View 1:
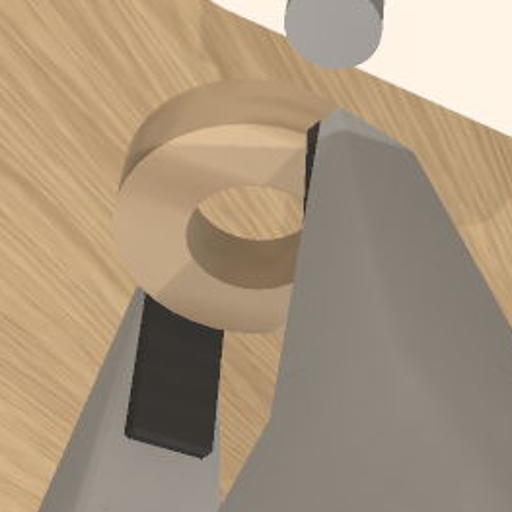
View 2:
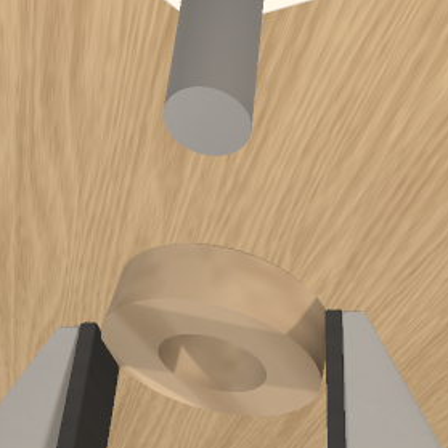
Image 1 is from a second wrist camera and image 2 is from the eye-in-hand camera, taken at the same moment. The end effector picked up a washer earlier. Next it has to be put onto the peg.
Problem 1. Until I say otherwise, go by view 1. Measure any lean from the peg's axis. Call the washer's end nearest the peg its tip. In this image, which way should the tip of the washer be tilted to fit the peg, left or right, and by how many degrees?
Right, 5 degrees
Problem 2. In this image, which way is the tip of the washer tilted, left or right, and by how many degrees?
Left, 5 degrees
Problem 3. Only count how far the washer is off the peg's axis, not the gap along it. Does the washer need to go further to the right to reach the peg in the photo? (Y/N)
Y
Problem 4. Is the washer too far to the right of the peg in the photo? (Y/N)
N
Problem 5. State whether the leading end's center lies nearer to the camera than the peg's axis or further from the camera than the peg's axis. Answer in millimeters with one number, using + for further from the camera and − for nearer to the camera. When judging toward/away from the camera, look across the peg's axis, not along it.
1.6
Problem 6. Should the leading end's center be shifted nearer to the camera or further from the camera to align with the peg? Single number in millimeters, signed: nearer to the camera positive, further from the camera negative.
1.6
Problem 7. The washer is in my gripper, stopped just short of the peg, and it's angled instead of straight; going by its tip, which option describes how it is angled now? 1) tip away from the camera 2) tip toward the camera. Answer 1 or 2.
1
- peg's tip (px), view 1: (333, 28)
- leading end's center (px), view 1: (258, 191)
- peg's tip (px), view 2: (207, 123)
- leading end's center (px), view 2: (227, 311)
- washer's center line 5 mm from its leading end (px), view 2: (215, 353)
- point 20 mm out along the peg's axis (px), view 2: (189, 271)
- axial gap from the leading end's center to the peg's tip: 22.8 mm
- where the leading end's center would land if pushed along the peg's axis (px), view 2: (243, 143)
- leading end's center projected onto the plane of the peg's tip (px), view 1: (287, 32)
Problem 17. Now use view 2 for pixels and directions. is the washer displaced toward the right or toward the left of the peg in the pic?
toward the right
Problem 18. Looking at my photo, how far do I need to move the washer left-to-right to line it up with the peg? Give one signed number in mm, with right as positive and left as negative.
-4.2 mm
